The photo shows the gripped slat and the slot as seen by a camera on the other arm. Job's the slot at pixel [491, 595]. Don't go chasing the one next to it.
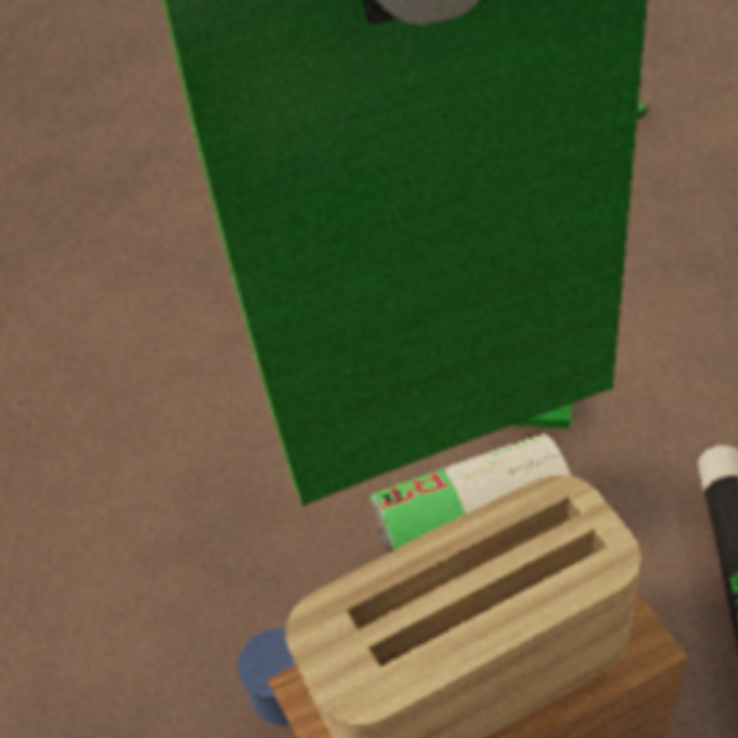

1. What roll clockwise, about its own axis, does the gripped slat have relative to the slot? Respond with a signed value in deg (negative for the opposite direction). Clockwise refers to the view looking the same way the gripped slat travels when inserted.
5
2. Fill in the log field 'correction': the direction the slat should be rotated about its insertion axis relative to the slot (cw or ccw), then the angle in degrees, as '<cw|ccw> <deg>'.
ccw 5
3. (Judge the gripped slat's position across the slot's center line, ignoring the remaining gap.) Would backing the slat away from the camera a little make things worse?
No
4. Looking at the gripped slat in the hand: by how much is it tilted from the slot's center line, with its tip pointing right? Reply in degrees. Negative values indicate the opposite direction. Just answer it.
-1
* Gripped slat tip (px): (457, 434)
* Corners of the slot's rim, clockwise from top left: (367, 646), (594, 528), (608, 546), (380, 667)
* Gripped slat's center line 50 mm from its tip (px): (437, 198)
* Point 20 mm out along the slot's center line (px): (486, 545)
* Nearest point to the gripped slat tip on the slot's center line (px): (474, 418)
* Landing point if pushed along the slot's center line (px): (477, 608)
